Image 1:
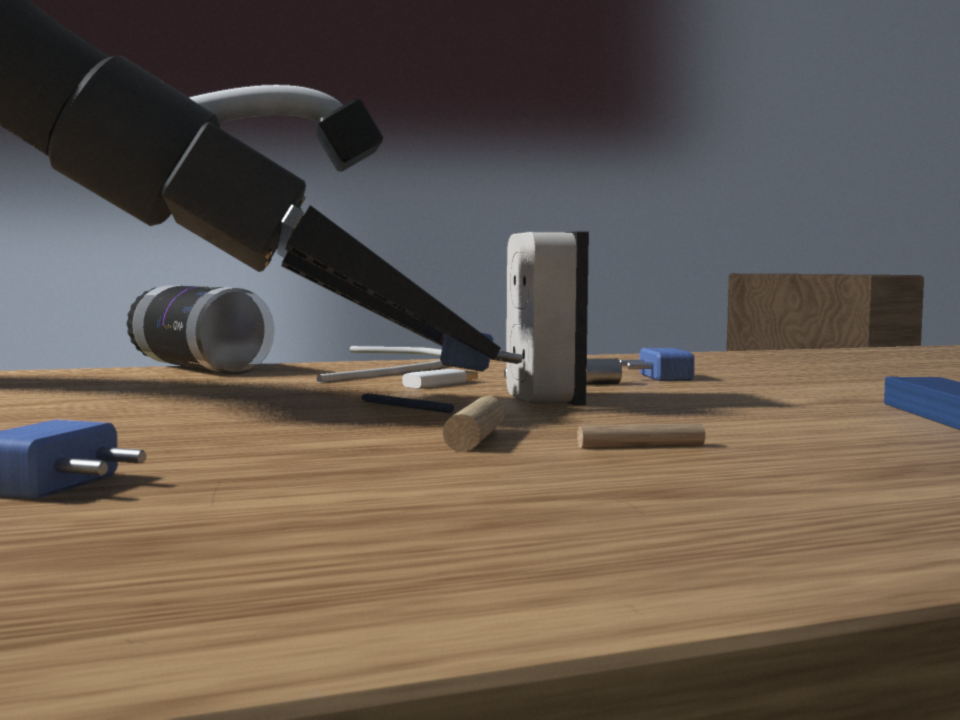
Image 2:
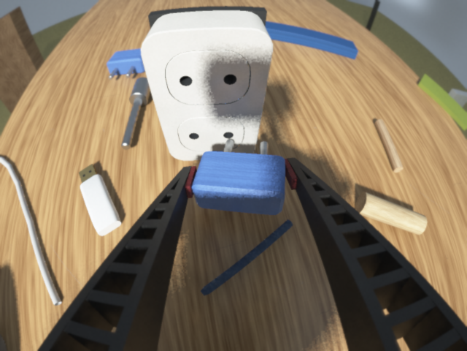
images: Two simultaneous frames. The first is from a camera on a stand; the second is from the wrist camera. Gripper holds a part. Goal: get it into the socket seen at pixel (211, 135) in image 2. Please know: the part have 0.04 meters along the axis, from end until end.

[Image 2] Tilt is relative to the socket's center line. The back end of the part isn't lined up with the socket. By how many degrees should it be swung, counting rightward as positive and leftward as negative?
+12°
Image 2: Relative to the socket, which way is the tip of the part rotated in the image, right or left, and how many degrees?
Right, 12 degrees
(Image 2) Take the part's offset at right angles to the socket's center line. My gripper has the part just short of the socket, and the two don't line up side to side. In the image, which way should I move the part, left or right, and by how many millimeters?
Left, 19.5 mm
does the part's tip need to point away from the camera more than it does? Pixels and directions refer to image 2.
no
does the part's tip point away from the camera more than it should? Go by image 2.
yes
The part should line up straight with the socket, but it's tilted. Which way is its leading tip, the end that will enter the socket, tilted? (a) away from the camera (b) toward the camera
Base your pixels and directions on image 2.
a
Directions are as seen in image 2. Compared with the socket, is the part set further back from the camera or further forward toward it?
Further back
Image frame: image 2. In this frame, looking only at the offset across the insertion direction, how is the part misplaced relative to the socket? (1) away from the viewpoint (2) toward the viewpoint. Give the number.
1
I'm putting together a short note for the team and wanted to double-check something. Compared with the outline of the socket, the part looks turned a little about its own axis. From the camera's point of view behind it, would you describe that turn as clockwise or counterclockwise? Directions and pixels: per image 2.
Counterclockwise
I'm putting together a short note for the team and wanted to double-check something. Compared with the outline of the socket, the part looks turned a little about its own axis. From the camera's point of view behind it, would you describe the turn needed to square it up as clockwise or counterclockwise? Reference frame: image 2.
Clockwise
